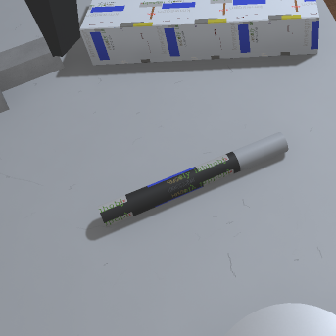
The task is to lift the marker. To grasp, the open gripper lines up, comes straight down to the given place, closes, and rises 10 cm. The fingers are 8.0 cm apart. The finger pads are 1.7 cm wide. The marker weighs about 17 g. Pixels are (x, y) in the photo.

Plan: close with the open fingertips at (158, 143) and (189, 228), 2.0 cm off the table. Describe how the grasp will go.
The fingers miss it, and close on air.
